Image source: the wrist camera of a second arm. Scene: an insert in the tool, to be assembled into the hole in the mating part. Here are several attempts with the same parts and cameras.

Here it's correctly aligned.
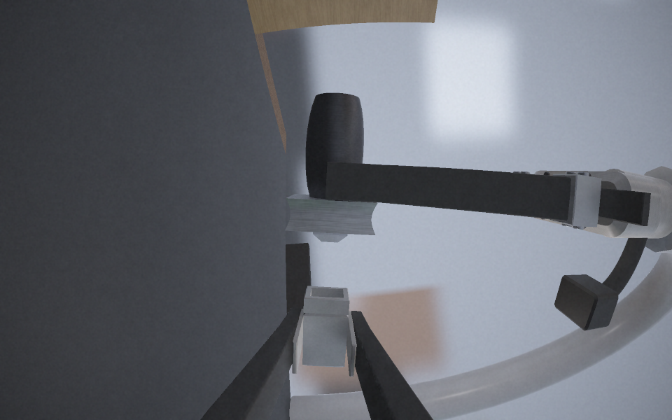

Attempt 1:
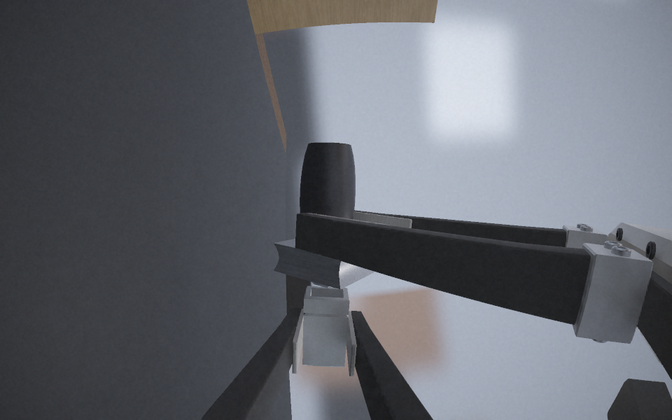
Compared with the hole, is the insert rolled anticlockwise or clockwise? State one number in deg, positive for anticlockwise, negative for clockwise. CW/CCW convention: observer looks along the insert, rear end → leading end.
-33.9

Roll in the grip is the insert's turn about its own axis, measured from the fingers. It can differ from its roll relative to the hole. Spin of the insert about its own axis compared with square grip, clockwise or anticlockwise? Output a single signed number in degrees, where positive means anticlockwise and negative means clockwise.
0.0

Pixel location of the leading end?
(324, 284)

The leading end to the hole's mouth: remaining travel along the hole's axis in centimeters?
0.3 cm

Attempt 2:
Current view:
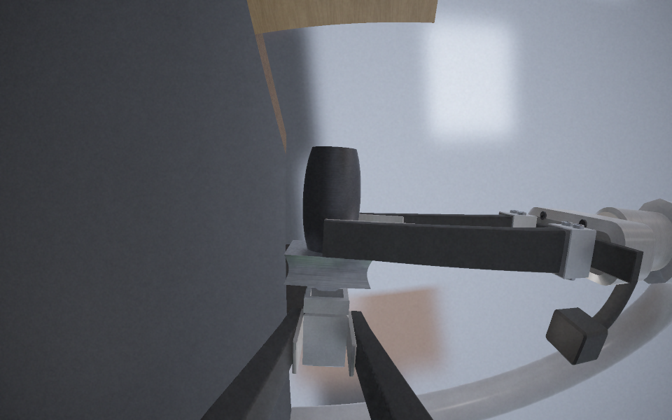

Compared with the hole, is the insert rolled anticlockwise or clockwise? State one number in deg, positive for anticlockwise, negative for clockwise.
0.0

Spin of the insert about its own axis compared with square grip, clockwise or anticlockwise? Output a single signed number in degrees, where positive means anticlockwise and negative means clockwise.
0.0

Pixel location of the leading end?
(327, 288)

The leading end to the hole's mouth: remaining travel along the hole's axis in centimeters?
0.2 cm

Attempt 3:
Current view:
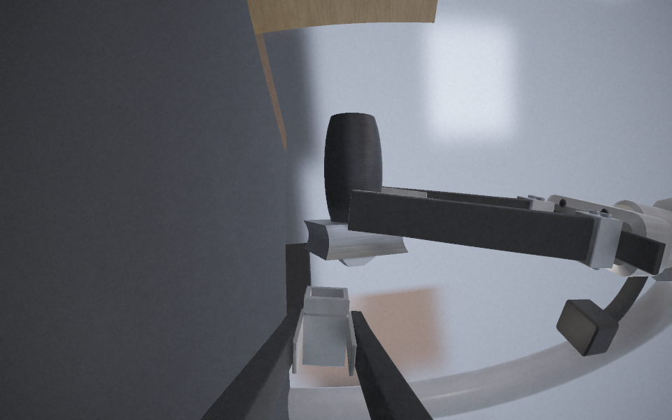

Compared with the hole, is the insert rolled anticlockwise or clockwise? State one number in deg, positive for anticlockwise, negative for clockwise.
+21.0

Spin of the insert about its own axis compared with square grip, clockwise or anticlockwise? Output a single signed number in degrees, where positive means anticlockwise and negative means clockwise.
+21.4

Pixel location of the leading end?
(354, 265)

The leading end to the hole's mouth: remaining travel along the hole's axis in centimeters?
1.5 cm

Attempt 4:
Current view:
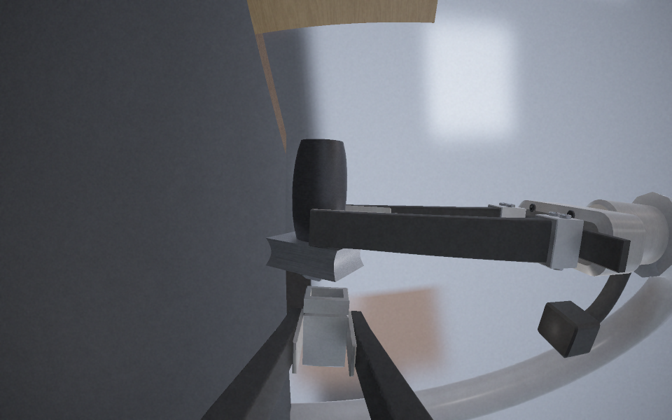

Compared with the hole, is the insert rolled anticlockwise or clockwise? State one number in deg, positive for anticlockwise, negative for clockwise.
-28.4

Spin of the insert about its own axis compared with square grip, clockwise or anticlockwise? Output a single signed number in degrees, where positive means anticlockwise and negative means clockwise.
-28.4

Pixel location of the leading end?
(315, 278)

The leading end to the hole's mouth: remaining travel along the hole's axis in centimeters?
0.5 cm
